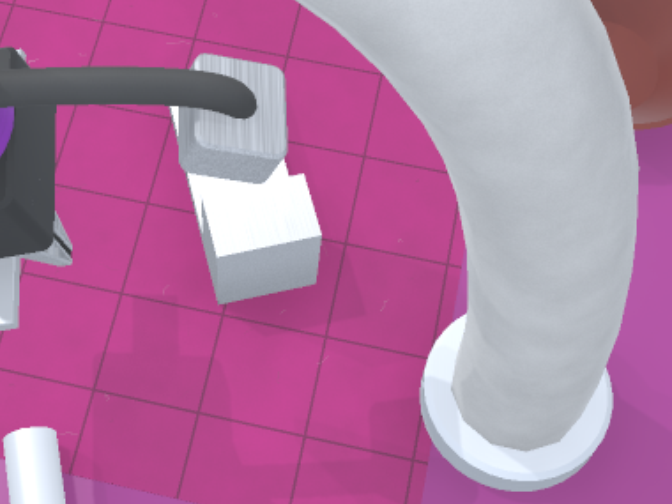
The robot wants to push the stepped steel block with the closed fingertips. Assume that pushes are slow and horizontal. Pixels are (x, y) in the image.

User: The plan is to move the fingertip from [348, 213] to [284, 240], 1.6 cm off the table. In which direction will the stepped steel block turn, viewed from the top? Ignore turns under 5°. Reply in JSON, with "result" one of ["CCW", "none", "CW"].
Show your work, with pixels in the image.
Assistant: In the image, it goes mostly left.
The center of mass is at [250, 211]. Projected to the push's height, it's at [249, 215].
The push's line passes below the center of mass.
Pushing left, below the center of mass, turns it clockwise.
Answer: {"result": "CW"}
